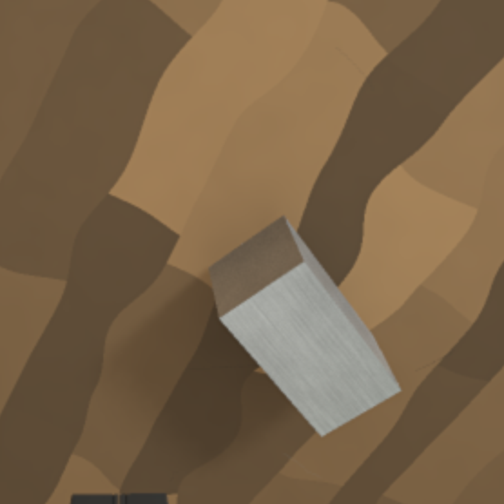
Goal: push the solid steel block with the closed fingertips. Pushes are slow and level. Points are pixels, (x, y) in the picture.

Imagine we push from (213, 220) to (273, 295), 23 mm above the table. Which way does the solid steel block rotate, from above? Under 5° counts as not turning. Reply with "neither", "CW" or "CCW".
neither
